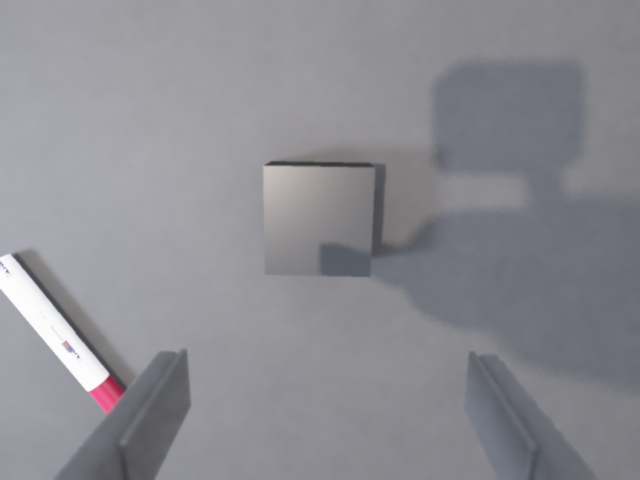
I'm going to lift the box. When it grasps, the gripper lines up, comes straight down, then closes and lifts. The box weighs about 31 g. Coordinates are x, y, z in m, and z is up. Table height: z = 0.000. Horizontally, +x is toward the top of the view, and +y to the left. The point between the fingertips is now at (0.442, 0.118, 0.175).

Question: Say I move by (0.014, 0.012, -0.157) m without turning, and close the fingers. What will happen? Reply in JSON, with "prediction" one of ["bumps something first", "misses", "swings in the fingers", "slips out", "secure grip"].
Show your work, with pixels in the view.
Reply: Open fingertips: (248, 209) and (365, 210)
Their height above the table: 0.019 m
Way in: a finger hits the box at (368, 201).
Answer: {"prediction": "bumps something first"}

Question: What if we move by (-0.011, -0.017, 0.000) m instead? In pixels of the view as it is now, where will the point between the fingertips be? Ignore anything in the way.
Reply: (395, 419)

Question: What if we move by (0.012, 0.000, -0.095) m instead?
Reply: (327, 238)

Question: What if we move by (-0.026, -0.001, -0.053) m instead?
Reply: (330, 364)
